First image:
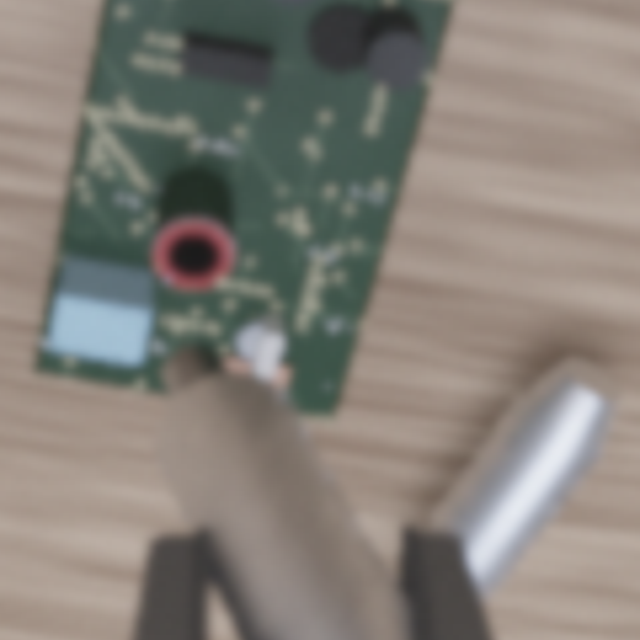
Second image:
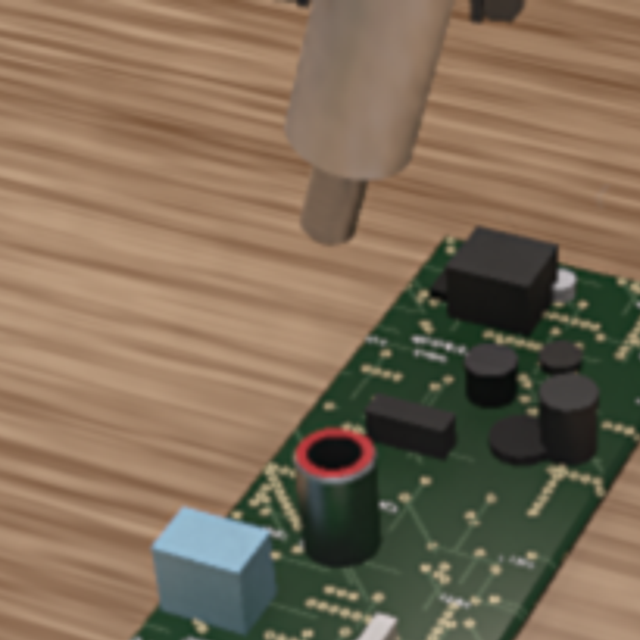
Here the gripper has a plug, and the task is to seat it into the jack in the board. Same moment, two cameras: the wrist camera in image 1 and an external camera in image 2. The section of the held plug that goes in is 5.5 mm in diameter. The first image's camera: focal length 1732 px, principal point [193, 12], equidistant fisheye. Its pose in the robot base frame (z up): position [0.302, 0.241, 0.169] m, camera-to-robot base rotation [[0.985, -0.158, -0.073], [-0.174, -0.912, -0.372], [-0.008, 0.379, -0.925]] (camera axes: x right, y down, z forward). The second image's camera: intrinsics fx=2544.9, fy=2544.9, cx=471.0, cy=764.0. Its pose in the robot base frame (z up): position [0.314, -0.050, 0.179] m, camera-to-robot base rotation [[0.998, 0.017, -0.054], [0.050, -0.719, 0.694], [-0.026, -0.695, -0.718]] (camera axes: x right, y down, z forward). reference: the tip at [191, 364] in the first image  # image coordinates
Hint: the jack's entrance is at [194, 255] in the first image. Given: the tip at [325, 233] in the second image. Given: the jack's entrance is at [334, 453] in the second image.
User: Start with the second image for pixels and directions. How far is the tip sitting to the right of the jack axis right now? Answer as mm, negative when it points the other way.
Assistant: 0.9
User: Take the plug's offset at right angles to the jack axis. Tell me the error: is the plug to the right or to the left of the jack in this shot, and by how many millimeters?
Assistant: To the right, 0.9 millimeters
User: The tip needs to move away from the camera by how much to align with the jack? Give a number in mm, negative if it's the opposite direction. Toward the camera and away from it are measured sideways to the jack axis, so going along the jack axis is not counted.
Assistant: -2.9
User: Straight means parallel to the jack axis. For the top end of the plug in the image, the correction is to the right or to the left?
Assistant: left
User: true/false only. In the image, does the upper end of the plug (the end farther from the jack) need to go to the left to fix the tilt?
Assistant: true
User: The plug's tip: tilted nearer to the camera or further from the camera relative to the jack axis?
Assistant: further
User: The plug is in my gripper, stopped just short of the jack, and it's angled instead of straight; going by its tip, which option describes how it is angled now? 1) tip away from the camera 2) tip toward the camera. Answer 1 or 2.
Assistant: 1
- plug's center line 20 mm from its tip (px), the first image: [256, 494]
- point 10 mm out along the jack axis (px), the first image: [193, 307]
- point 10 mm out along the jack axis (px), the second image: [328, 374]
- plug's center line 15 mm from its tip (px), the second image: [357, 103]
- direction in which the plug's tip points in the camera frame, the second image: [-0.24, 0.64, 0.73]
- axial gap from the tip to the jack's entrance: 24.6 mm
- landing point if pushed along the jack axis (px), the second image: [341, 434]
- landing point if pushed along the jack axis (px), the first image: [193, 230]
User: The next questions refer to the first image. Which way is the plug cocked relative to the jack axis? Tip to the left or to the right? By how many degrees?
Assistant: 16° left
